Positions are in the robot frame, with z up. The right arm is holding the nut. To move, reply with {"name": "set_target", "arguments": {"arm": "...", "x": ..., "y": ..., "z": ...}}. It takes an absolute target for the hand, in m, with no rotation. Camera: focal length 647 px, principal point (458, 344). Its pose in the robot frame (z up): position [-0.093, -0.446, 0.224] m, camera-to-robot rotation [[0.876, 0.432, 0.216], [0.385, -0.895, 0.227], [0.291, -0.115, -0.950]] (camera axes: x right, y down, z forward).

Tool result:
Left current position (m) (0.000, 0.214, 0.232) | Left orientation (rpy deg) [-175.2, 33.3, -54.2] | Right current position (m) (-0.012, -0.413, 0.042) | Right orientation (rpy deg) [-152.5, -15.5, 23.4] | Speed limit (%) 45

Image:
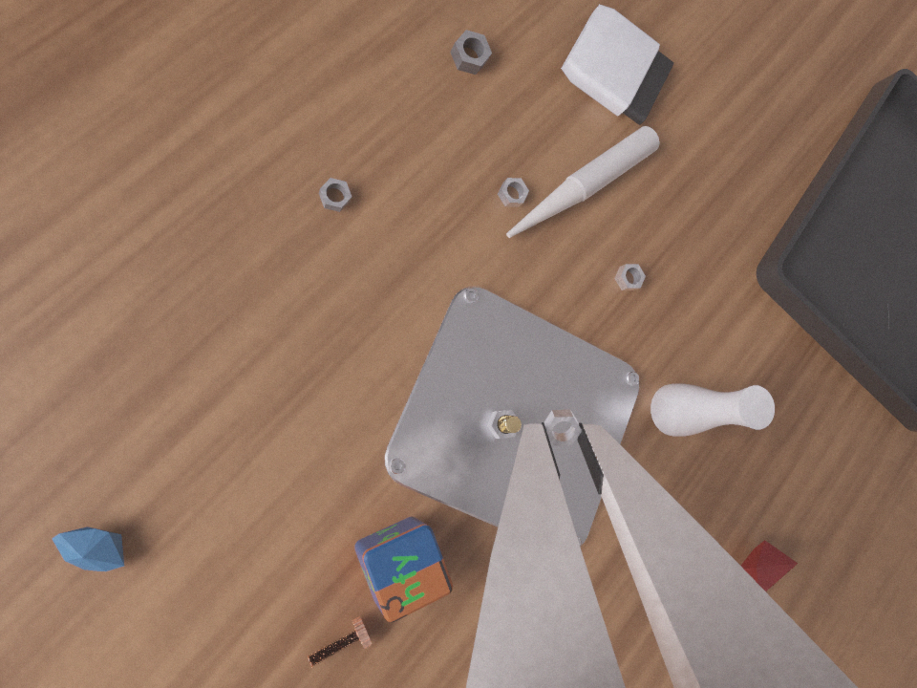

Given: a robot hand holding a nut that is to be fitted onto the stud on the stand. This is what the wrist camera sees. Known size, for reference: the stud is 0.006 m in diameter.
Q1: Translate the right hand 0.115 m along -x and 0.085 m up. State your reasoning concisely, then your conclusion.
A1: Now at (-0.012, -0.413, 0.042)
Move by (-0.115, 0.000, 0.085)
x: -0.012 - 0.115 = -0.127
y: -0.413 + 0.000 = -0.413
z: 0.042 + 0.085 = 0.127
Answer: {"name": "set_target", "arguments": {"arm": "right", "x": -0.127, "y": -0.413, "z": 0.127}}
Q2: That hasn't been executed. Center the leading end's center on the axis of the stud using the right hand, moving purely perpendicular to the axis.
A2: {"name": "set_target", "arguments": {"arm": "right", "x": -0.016, "y": -0.415, "z": 0.042}}
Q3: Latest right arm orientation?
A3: [-152.5, -15.5, 23.4]
